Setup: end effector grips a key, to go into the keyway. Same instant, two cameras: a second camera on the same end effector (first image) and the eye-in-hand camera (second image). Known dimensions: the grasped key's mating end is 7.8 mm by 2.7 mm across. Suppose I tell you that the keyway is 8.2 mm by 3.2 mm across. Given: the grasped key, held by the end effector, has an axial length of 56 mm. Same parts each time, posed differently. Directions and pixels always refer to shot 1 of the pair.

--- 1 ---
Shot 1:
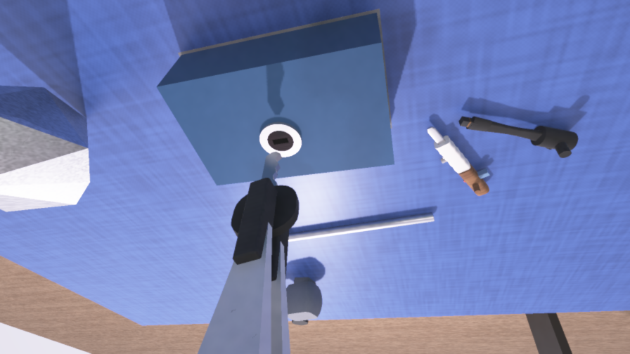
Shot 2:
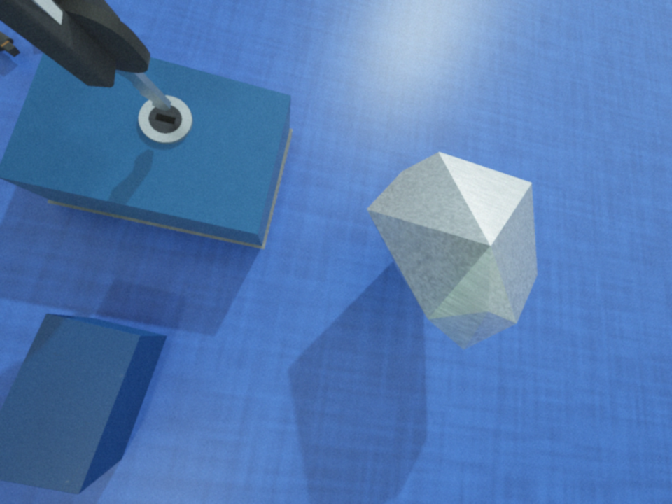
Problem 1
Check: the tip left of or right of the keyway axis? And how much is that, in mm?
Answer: left, 1.3 mm
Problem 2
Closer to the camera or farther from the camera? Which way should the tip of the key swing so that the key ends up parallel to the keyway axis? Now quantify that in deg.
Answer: closer, 9°
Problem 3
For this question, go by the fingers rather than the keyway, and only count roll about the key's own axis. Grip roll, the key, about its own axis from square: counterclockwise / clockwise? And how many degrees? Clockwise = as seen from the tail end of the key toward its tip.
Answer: clockwise, 7°
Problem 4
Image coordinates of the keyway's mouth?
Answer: (280, 141)

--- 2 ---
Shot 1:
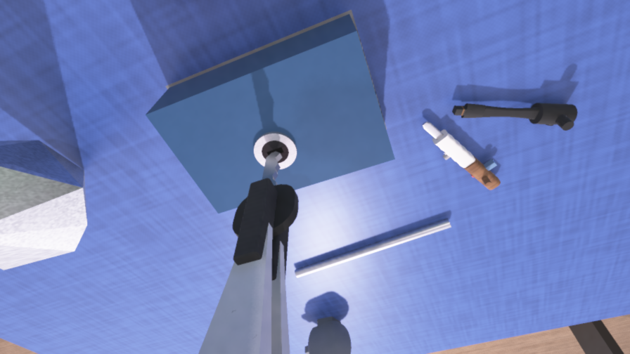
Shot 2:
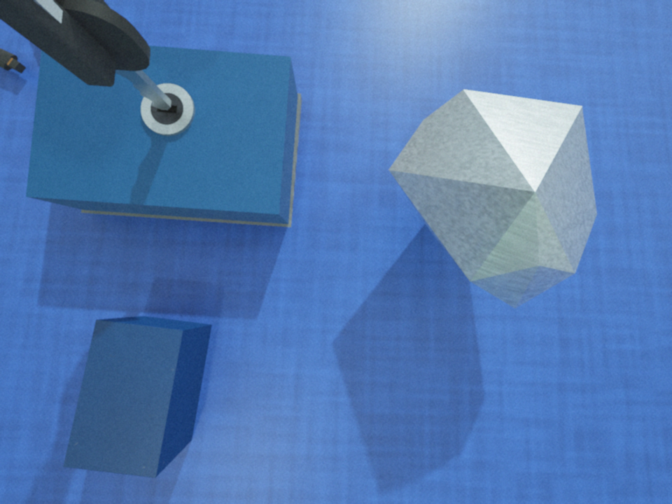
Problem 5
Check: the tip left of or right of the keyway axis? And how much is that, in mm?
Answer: 0.0 mm
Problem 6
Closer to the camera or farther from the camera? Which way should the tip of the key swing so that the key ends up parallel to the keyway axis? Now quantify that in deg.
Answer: 0°
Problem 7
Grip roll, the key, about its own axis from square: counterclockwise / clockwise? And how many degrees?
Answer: 0°
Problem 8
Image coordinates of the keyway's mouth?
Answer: (275, 152)

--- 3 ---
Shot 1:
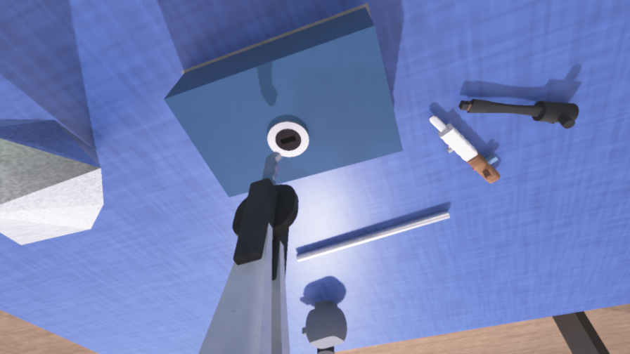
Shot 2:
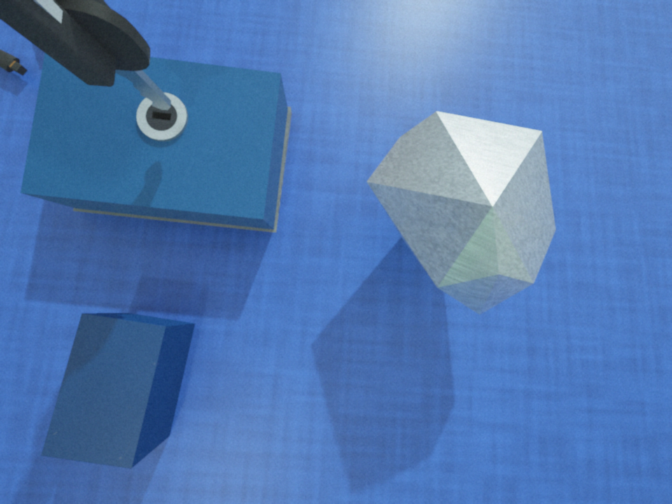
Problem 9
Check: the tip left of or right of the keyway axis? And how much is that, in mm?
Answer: left, 5.7 mm
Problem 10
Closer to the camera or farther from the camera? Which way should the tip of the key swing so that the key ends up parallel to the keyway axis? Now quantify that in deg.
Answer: closer, 2°
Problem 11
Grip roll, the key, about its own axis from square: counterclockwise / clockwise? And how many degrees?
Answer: 0°
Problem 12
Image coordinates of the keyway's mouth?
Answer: (288, 140)

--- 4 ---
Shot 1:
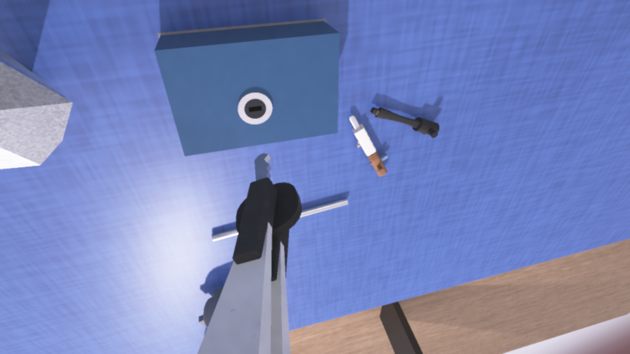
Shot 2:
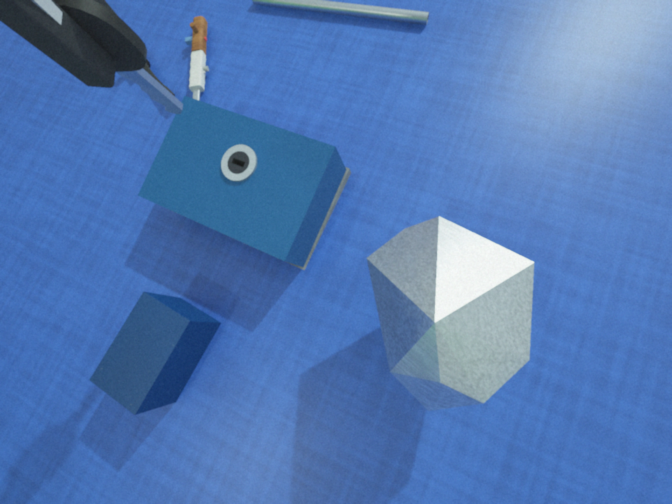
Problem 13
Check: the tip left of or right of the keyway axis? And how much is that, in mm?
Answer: left, 3.1 mm
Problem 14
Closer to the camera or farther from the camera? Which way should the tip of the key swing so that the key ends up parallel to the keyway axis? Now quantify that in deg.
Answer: closer, 2°
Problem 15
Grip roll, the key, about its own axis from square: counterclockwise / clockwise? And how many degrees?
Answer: 0°
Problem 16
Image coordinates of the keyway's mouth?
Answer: (255, 108)

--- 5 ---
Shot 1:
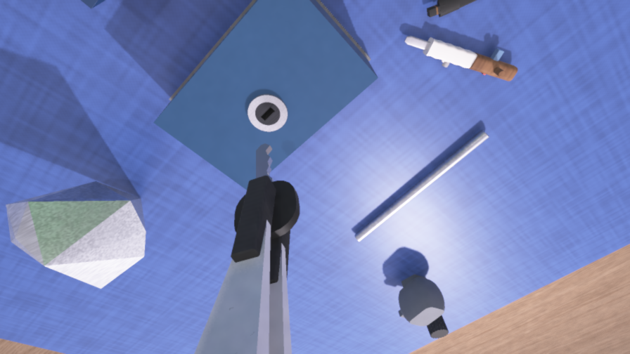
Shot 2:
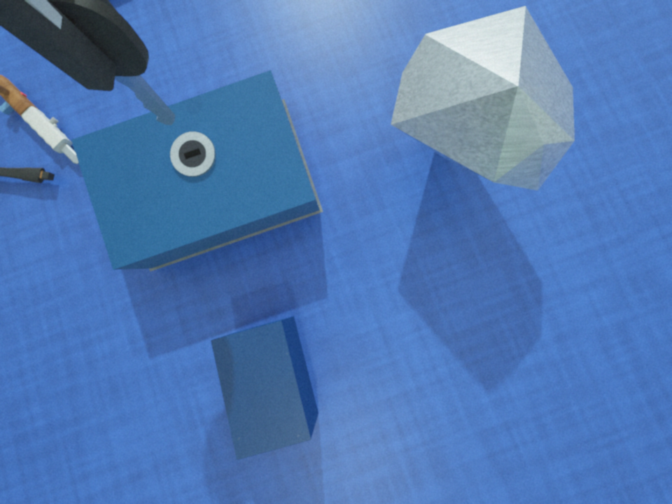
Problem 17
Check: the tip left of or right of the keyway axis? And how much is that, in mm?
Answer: right, 1.1 mm
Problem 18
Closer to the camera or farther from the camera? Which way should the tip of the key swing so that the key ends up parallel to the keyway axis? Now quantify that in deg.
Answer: farther, 6°
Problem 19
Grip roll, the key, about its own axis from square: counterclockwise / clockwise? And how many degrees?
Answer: 0°
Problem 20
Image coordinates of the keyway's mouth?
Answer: (267, 113)

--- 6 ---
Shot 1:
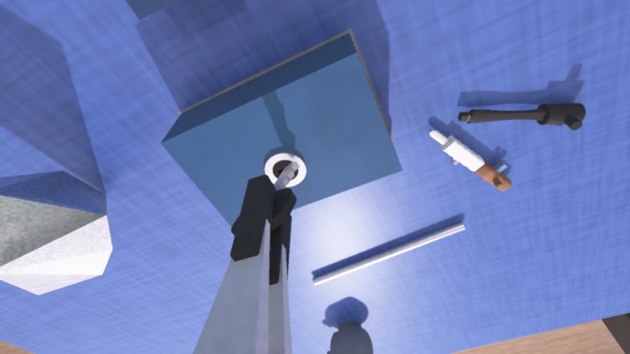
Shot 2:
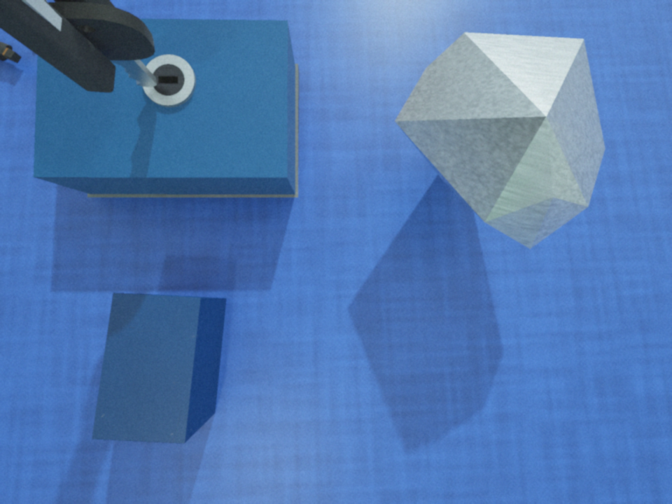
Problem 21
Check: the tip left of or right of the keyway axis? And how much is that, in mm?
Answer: right, 4.3 mm
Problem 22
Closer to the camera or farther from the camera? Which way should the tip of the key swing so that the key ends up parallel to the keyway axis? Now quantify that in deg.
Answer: closer, 4°
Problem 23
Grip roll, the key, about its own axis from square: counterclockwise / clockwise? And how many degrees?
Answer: counterclockwise, 11°
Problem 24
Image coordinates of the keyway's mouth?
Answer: (285, 170)
